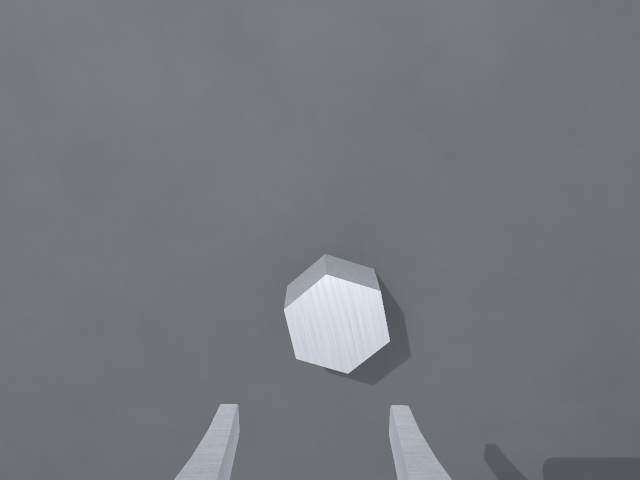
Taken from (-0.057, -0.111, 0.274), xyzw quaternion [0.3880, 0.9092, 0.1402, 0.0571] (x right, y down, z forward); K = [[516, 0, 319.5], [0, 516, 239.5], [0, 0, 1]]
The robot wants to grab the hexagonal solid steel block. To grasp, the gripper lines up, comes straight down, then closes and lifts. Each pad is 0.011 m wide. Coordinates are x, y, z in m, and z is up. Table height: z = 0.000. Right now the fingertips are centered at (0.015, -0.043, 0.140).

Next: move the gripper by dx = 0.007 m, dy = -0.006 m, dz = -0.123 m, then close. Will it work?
No
